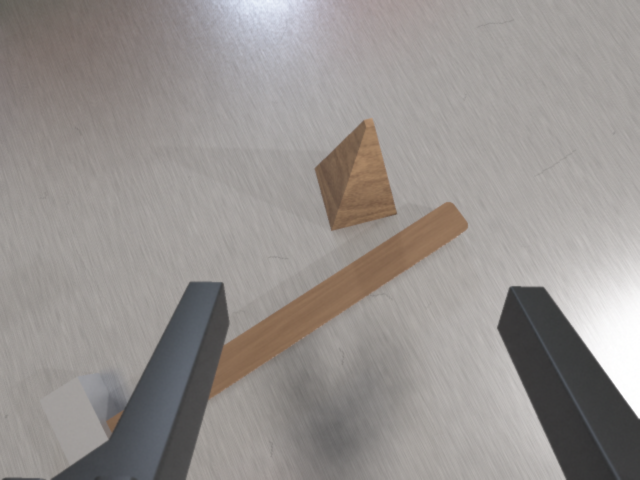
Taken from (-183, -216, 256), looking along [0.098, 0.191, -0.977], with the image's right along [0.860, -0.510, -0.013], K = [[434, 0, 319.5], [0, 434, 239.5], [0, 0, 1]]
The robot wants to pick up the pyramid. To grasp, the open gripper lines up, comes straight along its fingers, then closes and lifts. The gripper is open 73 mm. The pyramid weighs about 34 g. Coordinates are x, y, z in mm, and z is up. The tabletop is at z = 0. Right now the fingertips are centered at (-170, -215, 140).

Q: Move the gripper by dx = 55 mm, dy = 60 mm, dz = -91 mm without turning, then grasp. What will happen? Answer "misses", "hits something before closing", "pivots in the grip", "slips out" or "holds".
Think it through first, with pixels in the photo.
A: Open fingertips: (306, 159) and (450, 161)
Their height above the table: 49 mm
Way in: clear.
The fingers overlap it by 18 mm from their tips.
Width at the pads: 23 mm
Once gripped, the pads press on it about 15° from head-on.
Weight: about 34 g
Center of mass: (358, 177)
The pads can hold that.
Answer: holds

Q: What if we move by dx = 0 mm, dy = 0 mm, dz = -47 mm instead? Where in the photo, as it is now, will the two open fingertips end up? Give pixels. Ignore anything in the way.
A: (254, 312) and (452, 316)

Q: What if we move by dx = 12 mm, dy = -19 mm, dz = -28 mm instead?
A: (305, 341) and (532, 344)

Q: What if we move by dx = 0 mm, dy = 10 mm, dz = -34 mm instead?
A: (235, 286) and (446, 289)

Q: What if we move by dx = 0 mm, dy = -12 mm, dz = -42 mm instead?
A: (268, 341) and (475, 344)

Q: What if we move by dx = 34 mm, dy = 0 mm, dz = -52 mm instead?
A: (333, 269) and (521, 271)

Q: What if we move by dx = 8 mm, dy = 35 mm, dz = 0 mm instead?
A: (193, 184) and (452, 187)

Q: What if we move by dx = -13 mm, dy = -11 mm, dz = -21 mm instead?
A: (222, 361) and (461, 365)

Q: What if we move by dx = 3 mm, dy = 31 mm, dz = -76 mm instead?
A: (238, 253) and (400, 255)
